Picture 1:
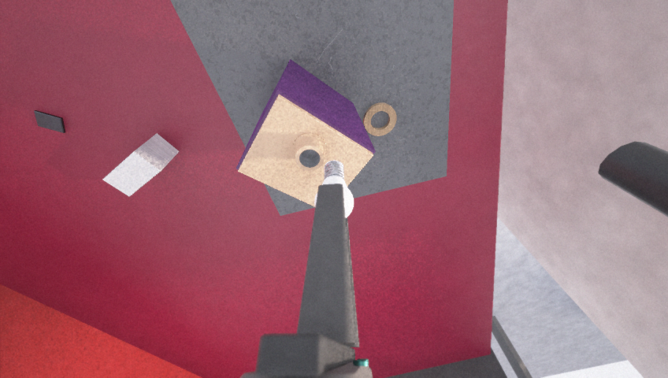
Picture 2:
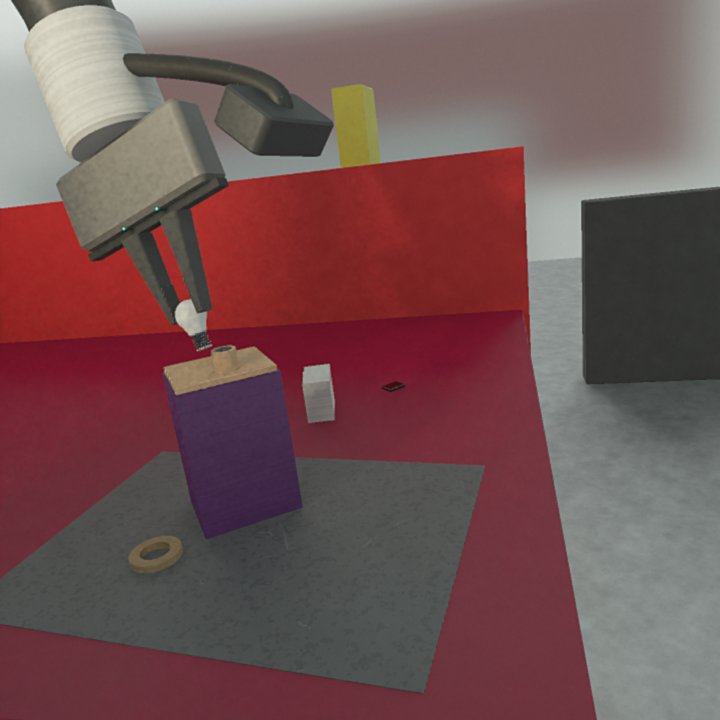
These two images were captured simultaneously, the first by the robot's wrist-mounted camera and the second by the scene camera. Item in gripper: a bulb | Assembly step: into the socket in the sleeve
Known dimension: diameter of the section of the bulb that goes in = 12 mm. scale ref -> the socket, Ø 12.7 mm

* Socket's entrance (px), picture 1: (309, 158)
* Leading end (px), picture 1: (334, 166)
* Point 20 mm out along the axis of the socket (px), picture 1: (309, 176)
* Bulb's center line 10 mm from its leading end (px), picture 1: (334, 179)
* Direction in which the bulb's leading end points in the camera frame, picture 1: [0.00, -0.83, 0.56]
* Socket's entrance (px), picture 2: (223, 349)
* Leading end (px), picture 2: (204, 348)
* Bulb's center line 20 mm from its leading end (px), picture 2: (193, 322)
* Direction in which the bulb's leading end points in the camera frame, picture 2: [0.36, 0.93, 0.05]
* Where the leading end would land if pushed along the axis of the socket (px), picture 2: (205, 355)
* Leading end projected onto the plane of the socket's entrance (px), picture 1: (333, 162)

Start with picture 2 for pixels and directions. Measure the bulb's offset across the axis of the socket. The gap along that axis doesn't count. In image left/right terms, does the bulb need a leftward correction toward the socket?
No

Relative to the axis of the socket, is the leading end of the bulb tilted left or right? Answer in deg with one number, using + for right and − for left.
+10

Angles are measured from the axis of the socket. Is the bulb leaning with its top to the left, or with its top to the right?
Top to the left

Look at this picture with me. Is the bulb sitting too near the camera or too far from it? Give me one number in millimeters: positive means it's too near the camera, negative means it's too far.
+7.8 mm

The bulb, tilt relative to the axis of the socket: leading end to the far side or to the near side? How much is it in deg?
18° to the near side

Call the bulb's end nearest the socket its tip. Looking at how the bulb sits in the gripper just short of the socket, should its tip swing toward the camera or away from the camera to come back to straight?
Its tip should swing 18° away from the camera.
